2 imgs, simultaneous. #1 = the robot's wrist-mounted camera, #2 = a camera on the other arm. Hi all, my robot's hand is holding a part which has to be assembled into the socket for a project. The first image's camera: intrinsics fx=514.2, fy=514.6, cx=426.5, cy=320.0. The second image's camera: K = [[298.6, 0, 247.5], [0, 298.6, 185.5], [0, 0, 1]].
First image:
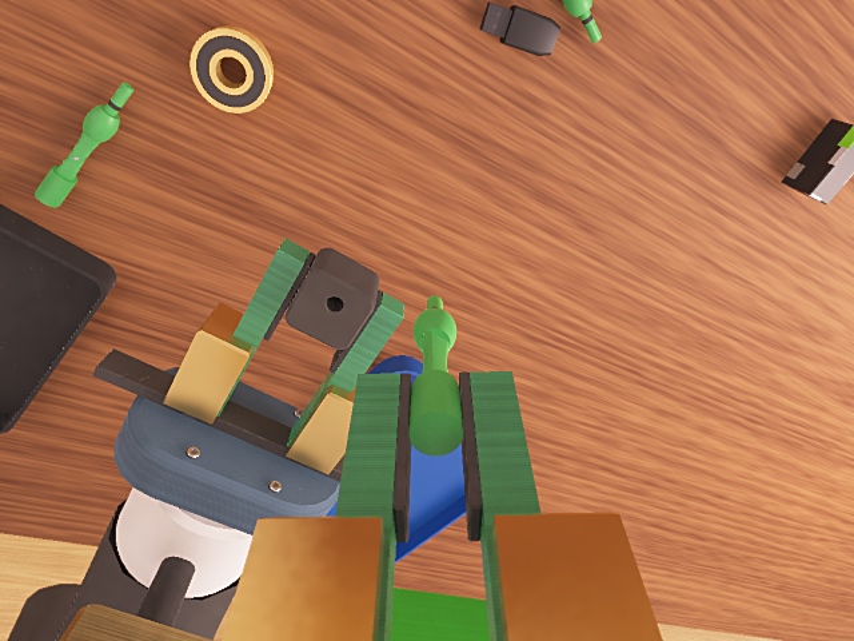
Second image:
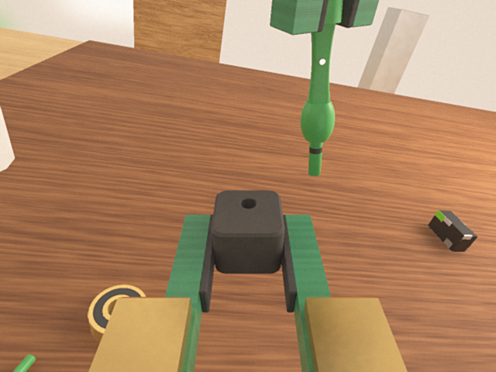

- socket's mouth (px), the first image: (334, 304)
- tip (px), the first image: (434, 302)
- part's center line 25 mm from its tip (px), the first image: (434, 334)
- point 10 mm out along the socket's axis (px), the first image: (329, 319)
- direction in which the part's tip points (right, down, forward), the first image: [0.01, -0.40, 0.91]
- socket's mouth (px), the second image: (248, 203)
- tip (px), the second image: (314, 173)
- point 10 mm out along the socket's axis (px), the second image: (248, 181)
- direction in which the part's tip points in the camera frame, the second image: [0.06, 0.86, 0.51]
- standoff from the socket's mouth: 0 mm
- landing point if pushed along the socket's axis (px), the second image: (314, 174)
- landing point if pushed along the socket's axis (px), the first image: (434, 301)
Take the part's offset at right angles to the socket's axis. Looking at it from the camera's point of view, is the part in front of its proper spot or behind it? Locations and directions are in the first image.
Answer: front
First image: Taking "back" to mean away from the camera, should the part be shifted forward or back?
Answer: back
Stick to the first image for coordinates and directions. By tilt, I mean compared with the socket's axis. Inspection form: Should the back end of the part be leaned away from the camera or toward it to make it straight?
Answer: The back end should be leaned 6.1° away from the camera.
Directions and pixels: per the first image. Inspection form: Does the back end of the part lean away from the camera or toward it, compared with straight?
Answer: The back end leans 6.1° toward the camera.
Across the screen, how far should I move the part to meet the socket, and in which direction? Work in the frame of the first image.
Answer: 33 mm to the left
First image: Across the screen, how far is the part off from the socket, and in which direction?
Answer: 33 mm to the right
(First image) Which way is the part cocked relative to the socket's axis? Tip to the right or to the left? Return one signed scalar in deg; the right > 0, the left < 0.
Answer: 1.4
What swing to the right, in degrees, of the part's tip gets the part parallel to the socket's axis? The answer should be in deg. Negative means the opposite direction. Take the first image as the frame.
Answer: -1.4
